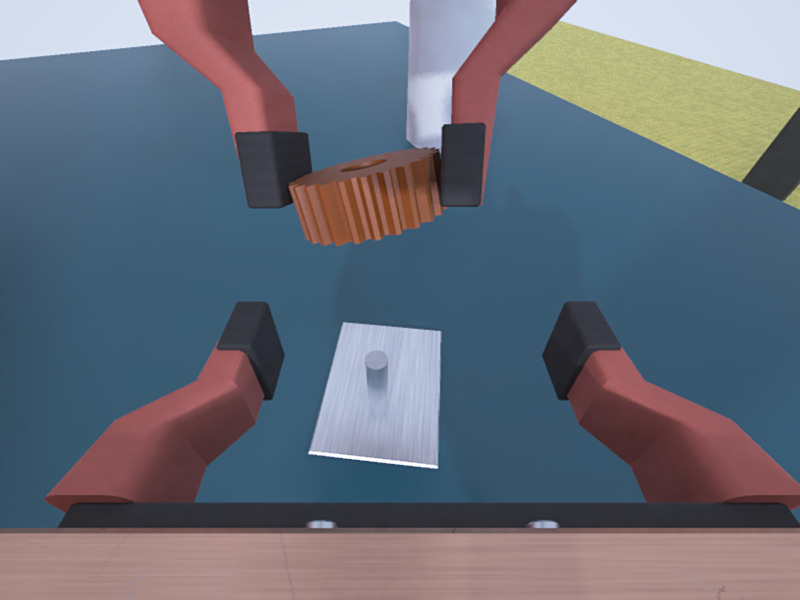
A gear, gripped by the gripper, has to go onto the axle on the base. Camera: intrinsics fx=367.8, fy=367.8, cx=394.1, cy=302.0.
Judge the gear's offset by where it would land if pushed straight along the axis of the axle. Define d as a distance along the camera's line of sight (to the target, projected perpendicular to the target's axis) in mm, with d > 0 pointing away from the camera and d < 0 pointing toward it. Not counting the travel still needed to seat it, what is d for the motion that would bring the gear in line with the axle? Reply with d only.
4
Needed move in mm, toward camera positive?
-4 mm
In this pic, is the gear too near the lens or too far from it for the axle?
Too near
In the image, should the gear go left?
Yes
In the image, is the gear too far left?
No
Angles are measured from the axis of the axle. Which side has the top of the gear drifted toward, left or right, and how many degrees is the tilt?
Left, 11.1°
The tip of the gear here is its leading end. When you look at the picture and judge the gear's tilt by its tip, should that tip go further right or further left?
The tip should go further left.
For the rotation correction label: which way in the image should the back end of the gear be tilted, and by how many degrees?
Right, 11.1°
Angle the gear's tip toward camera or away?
away
